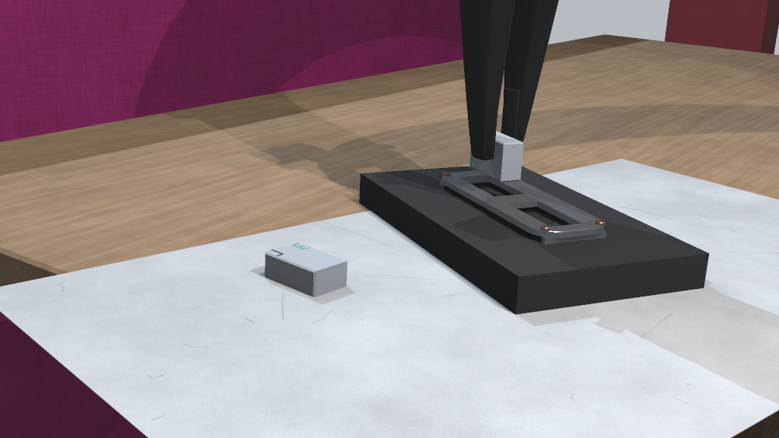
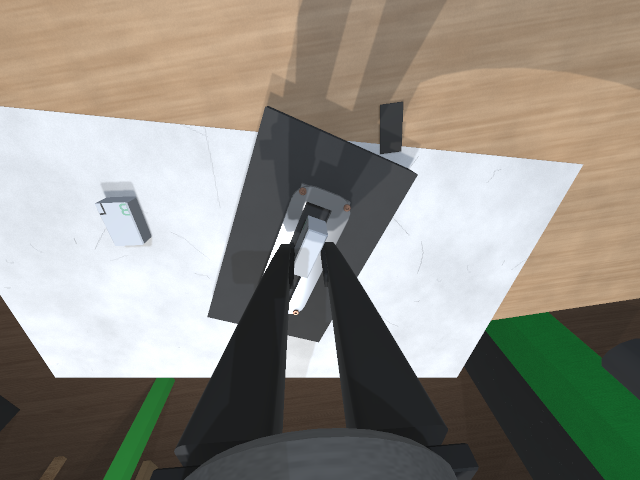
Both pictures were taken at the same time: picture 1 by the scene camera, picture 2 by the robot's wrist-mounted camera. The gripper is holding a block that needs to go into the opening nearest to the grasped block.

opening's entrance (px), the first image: (490, 185)
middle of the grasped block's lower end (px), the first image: (494, 173)
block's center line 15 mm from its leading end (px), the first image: (496, 148)
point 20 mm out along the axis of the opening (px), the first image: (493, 152)
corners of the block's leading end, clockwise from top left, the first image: (471, 167), (488, 166), (518, 180), (500, 182)
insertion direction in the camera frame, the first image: [-0.05, 0.95, 0.30]
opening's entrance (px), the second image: (308, 230)
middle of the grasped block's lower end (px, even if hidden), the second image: (307, 238)
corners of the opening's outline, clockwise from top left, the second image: (306, 201), (332, 210), (310, 256), (287, 249)
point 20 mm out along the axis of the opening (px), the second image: (309, 244)
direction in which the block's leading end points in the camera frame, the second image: [-0.06, -0.48, 0.87]
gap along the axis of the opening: 7.7 mm
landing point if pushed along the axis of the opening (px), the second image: (307, 234)
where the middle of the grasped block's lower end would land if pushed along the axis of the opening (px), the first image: (493, 186)
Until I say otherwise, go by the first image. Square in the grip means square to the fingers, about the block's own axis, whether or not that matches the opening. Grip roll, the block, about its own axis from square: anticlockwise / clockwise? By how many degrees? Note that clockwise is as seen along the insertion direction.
23 degrees clockwise
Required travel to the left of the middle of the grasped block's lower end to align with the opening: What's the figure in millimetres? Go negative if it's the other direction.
1.5
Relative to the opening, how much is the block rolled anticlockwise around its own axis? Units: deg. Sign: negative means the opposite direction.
0
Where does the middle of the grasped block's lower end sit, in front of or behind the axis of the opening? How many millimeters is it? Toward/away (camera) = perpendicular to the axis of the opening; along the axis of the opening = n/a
2.5 mm in front
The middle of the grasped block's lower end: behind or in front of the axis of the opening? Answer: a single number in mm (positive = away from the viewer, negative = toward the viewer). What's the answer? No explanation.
-2.5
